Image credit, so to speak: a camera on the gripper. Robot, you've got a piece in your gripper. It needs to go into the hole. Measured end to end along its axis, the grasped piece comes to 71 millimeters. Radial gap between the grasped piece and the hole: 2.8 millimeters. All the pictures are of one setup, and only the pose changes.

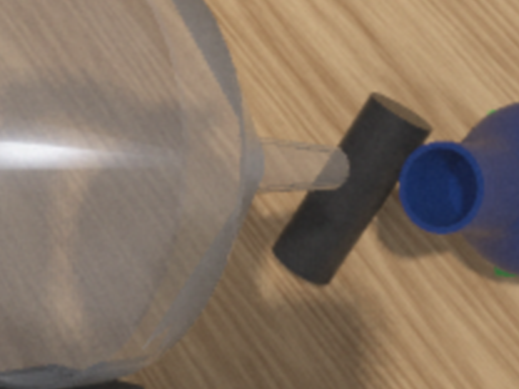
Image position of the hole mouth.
(440, 187)
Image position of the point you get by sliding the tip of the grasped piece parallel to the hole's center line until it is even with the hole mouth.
(416, 170)
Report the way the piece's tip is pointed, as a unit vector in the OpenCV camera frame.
[0.72, 0.03, 0.70]

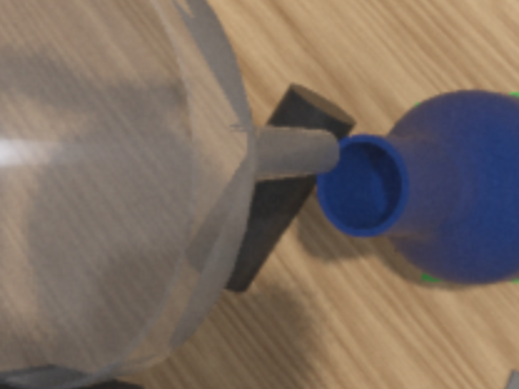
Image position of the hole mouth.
(361, 185)
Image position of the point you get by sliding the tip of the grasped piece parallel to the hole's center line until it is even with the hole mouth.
(322, 151)
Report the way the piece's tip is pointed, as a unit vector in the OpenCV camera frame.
[0.69, -0.01, 0.72]

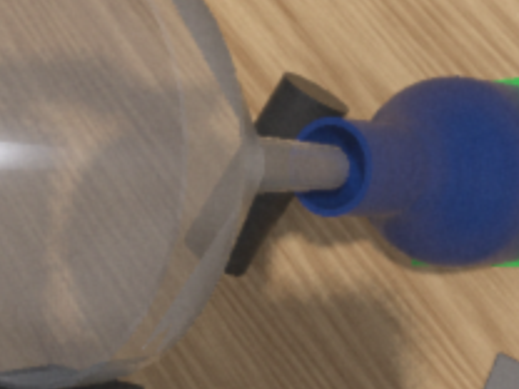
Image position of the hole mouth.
(329, 167)
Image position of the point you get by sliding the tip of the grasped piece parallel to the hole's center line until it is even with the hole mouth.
(337, 167)
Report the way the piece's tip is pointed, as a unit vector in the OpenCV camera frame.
[0.72, 0.03, 0.70]

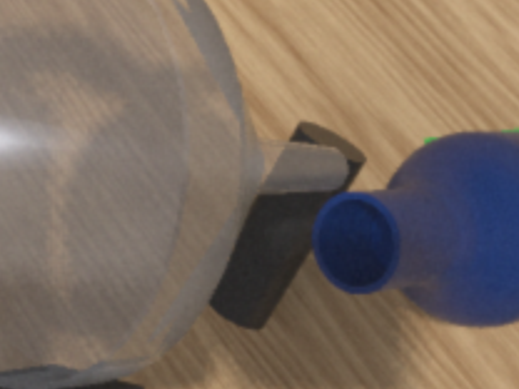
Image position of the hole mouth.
(355, 242)
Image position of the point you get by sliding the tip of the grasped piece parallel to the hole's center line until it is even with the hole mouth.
(330, 168)
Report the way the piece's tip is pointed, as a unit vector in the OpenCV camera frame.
[0.71, 0.03, 0.70]

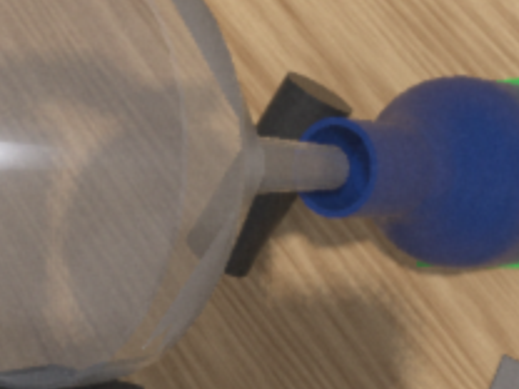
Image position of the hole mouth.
(333, 167)
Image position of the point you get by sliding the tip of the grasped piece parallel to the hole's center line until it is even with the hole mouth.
(333, 167)
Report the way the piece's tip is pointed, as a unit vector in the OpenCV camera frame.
[0.72, 0.03, 0.70]

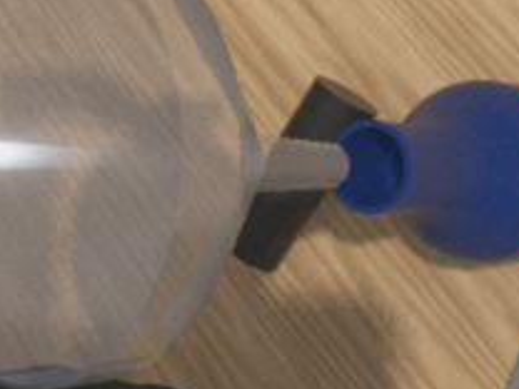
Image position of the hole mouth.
(368, 167)
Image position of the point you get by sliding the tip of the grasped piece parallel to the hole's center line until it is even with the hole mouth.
(379, 167)
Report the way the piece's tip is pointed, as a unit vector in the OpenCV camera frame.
[0.72, 0.02, 0.70]

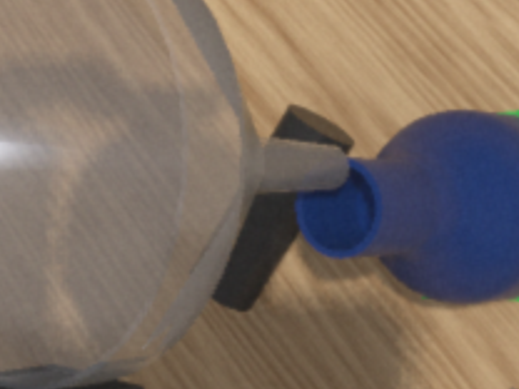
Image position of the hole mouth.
(337, 207)
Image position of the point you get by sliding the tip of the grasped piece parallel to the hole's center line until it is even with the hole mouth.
(332, 167)
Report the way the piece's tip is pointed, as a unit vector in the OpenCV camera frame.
[0.72, 0.03, 0.70]

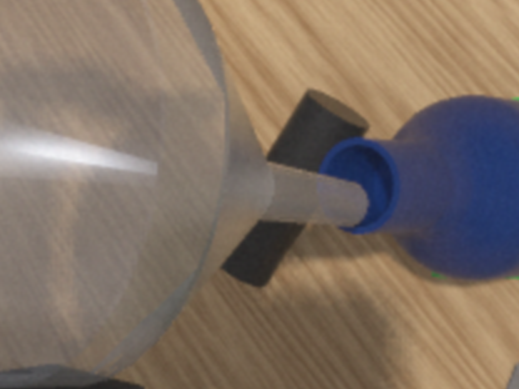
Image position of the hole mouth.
(357, 185)
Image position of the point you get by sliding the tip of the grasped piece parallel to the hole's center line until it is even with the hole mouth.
(386, 204)
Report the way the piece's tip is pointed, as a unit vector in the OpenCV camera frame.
[0.76, 0.12, 0.63]
